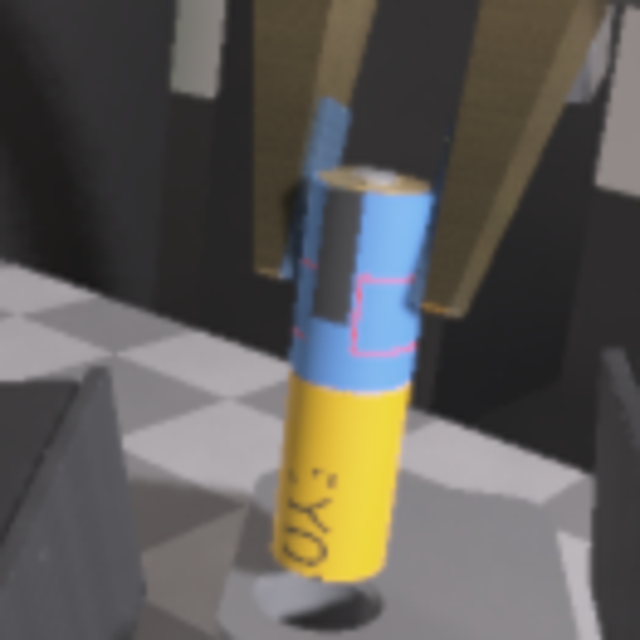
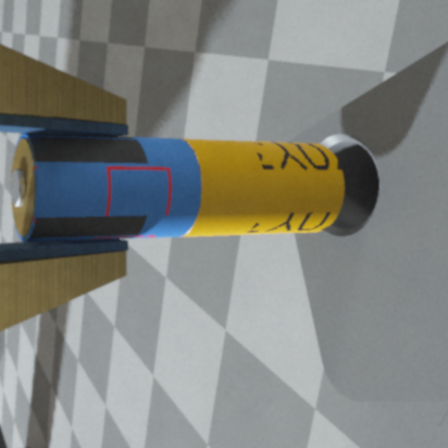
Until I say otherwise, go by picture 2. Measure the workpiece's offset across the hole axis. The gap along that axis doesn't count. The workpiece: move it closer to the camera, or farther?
Farther
